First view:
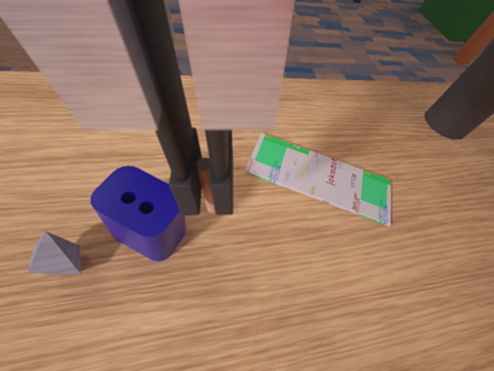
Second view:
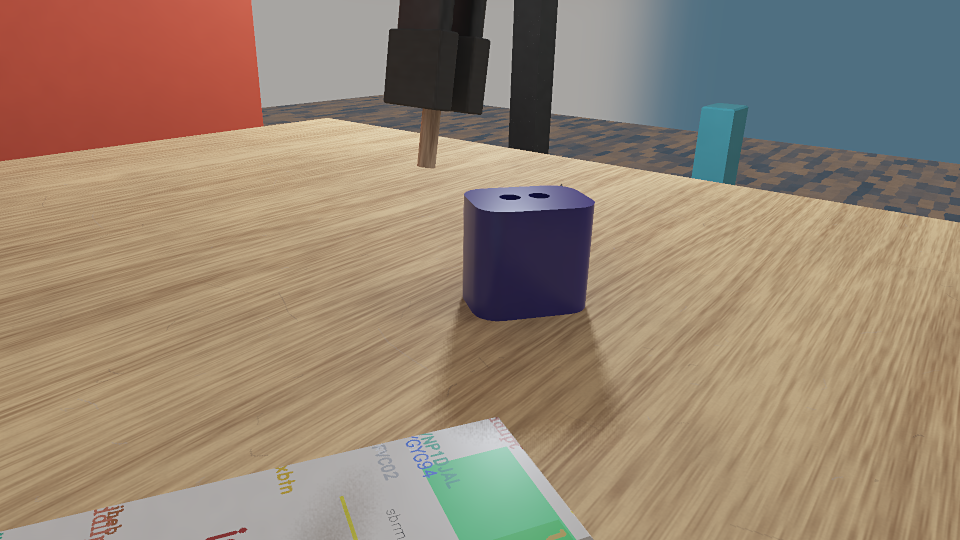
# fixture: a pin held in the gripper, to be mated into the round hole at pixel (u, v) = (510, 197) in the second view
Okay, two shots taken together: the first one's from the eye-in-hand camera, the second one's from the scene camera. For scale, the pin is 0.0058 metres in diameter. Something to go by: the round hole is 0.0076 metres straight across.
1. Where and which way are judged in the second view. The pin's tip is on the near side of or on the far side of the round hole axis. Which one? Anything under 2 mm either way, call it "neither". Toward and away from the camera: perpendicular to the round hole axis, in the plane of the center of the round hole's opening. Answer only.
near side

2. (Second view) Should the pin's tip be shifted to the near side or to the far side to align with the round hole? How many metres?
0.0182 m to the far side

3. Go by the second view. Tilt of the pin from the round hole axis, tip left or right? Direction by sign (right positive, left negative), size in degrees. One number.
-5

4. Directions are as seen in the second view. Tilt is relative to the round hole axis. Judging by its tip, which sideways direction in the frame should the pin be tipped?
Right

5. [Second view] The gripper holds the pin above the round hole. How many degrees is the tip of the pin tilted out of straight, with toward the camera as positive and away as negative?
+7°

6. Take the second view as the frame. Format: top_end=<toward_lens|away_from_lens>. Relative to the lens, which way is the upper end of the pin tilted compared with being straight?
top_end=away_from_lens

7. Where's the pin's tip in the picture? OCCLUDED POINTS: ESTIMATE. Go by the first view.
(213, 207)

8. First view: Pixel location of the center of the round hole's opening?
(146, 207)

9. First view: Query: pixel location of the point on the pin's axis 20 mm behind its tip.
(208, 185)

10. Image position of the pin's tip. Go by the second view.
(426, 166)

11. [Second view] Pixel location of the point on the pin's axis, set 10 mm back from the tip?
(429, 134)

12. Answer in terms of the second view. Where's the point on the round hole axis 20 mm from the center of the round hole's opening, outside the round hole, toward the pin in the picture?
(512, 139)

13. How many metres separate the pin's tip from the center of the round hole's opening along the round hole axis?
0.0142 m

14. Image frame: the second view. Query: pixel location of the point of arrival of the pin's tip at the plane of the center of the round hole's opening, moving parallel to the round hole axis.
(426, 210)

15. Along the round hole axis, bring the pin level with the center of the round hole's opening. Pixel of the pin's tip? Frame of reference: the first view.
(211, 220)

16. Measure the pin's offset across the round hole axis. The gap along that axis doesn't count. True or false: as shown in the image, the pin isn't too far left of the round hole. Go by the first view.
True
